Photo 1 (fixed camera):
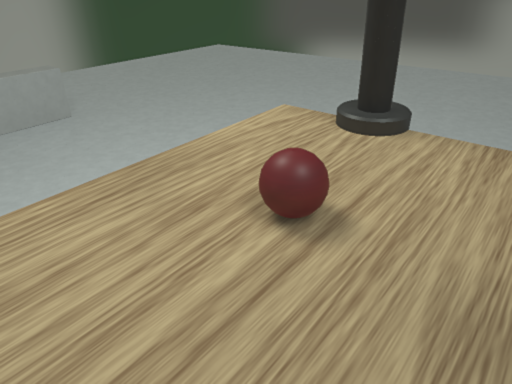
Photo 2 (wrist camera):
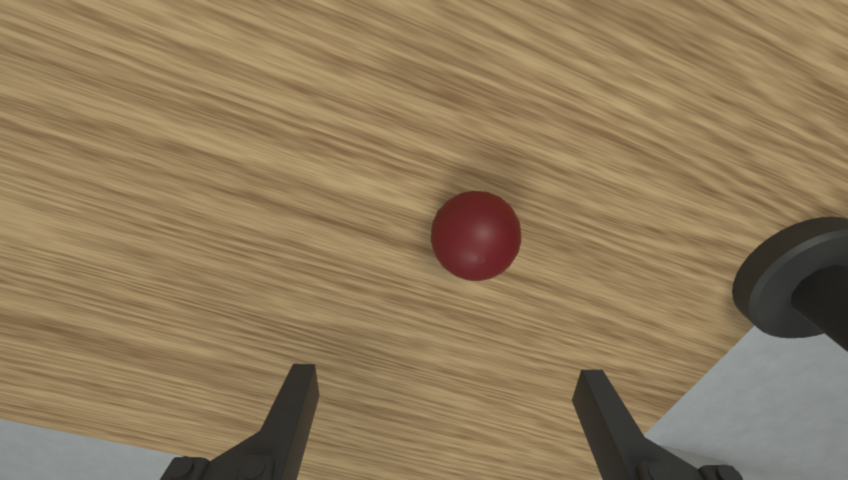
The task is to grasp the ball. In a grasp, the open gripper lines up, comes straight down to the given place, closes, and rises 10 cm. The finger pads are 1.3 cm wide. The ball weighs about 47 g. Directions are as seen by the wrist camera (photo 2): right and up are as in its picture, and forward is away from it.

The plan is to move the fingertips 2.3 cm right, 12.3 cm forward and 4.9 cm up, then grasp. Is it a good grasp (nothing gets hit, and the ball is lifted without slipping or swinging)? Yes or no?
Yes
